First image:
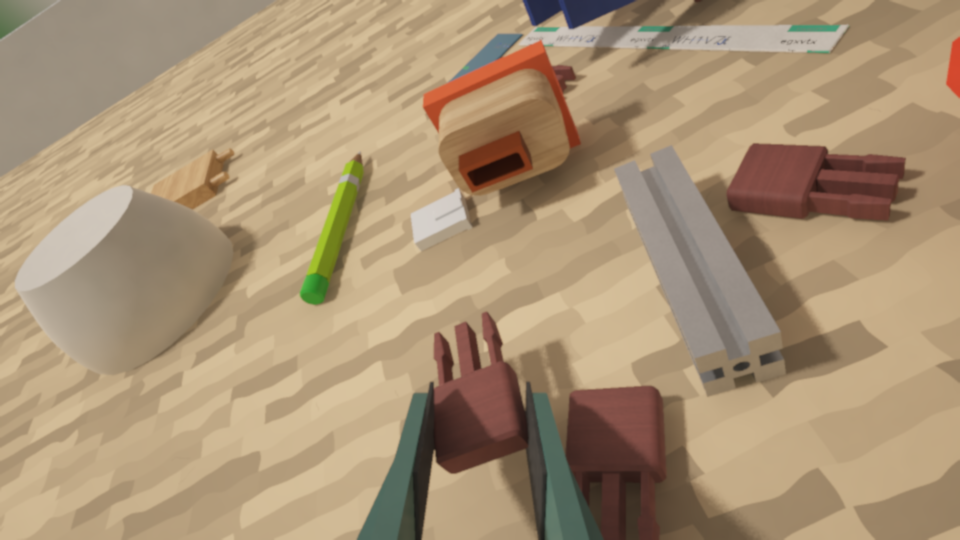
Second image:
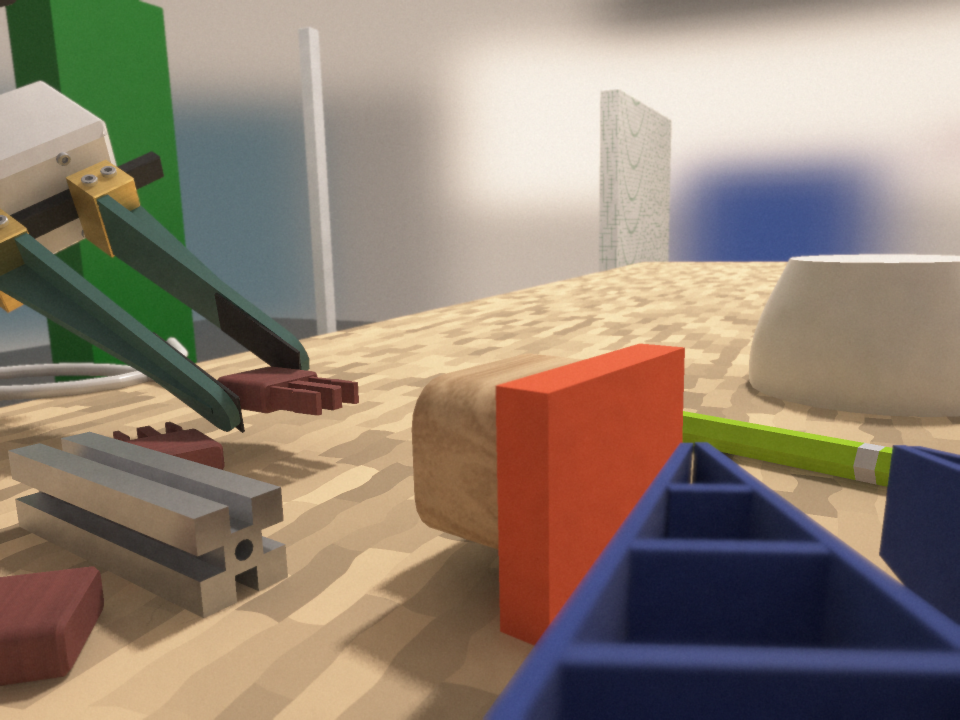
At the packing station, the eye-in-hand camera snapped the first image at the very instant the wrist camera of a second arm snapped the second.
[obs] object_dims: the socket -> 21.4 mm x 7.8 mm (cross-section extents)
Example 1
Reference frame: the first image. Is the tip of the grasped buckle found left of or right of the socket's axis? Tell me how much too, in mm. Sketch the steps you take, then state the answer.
Tip at (464, 328), socket at (495, 169)
Gap along the axis ≈ 65.5 mm
Pushed straight in, it lands at (462, 195)
Its miss has a component of 34.2 px left
Scale that way ≈ 2.61 px/mm
Offset = 34.2 / 2.61 = 13.1 mm
Final answer: left, 13.1 mm

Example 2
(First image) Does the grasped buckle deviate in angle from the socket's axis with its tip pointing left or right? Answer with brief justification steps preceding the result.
Tip at (464, 328)
30 mm back along its center line: (477, 412)
If it were straight, that would be at (466, 416)
The difference has a component of 11.6 px right
At about 3.7 px/mm, that's 11.6 / 3.7 = 3.1 mm
Its rear end leans asin(3.1 / 30) = 6° that way, so its tip points left
Final answer: left

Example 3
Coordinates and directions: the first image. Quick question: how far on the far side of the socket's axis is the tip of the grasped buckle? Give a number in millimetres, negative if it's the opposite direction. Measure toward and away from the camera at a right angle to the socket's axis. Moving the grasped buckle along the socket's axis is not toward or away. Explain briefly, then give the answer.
The first image: tip at (464, 328), socket at (495, 169)
The second image: tip at (338, 398), socket at (467, 425)
Let g be the gap along the axis, d the offset away from the first image's camera, and s the offset to the right in the first image
s ≈ -13.1 mm
In the first image it looks 47.2 mm out along the axis: 0.59 g + 0.81 d + 0.04 s = 47.2
In the second image it looks 40.4 mm out along the axis: 0.78 g - 0.43 d + 0.46 s = 40.4
Solving: g = 65.6 mm, d = 11.1 mm
Final answer: +11.1

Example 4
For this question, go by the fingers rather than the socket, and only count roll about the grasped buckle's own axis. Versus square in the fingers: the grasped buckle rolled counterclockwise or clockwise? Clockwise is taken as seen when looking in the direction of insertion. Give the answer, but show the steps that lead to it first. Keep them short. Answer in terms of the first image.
Across its tip, its midline runs from (438, 339) to (491, 317)
Square in the fingers, that would run from (435, 331) to (494, 325)
So it's rolled about 26° counterclockwise
Final answer: counterclockwise

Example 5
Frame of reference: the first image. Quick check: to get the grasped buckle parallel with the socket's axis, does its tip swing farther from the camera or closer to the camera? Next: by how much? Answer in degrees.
closer, 2°

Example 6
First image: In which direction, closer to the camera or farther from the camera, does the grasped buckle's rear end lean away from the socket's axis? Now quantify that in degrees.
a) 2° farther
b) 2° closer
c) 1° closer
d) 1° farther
b

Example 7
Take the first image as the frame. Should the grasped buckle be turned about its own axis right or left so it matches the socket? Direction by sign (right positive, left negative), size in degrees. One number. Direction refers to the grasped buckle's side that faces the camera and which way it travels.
0

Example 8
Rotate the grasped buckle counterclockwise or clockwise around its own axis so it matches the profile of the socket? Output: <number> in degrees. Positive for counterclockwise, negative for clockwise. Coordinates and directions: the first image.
0
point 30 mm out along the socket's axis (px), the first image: (500, 222)
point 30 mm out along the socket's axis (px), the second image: (378, 408)
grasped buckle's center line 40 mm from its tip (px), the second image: (250, 386)
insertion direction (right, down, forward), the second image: [0.78, 0.10, -0.62]
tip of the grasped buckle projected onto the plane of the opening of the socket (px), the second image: (509, 431)
